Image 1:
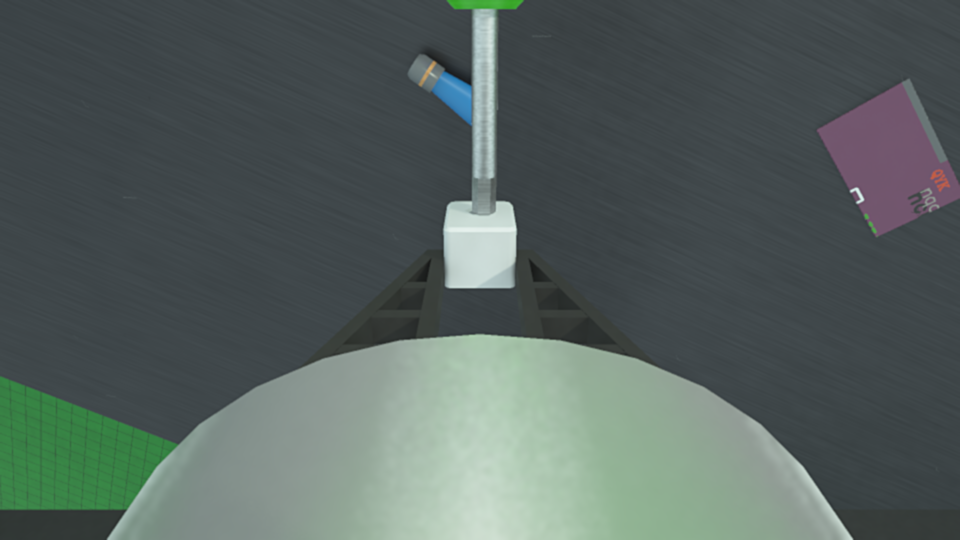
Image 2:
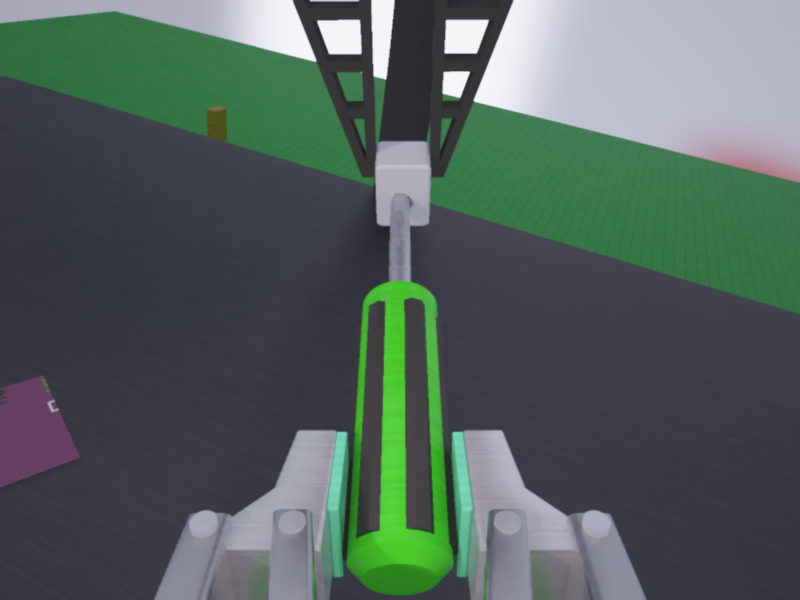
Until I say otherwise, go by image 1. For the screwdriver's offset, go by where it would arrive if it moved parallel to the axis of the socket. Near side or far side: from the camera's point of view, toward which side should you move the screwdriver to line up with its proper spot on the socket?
Far side
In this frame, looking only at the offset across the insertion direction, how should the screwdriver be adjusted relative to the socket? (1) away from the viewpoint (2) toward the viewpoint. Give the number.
1
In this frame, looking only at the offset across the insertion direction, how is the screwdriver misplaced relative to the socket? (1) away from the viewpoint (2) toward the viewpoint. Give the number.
2
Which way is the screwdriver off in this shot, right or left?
It's off to the right.
